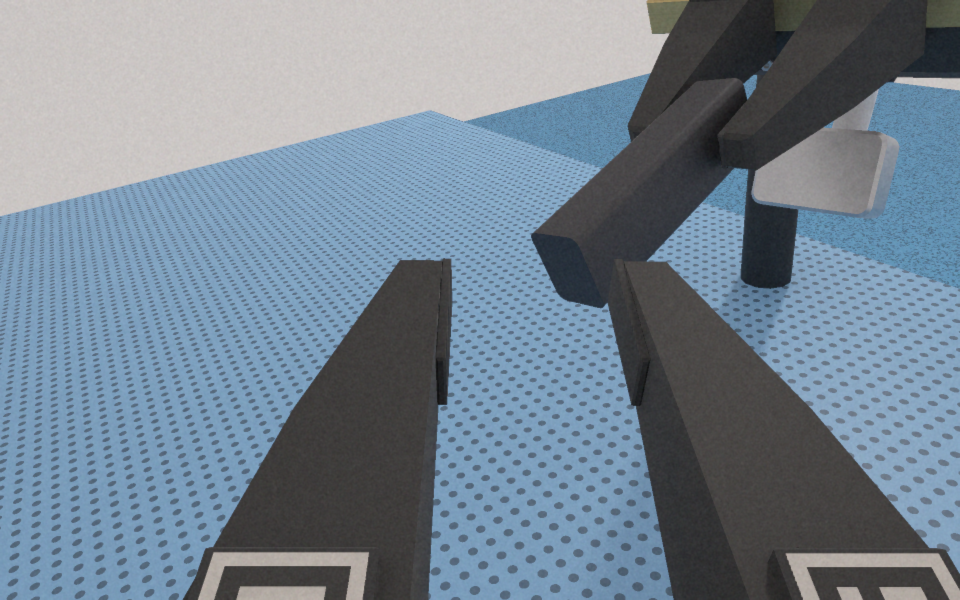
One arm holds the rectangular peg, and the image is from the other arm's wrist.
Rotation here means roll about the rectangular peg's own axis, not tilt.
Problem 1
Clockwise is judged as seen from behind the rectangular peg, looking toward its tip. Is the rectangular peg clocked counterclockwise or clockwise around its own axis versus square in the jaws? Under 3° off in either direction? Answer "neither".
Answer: clockwise
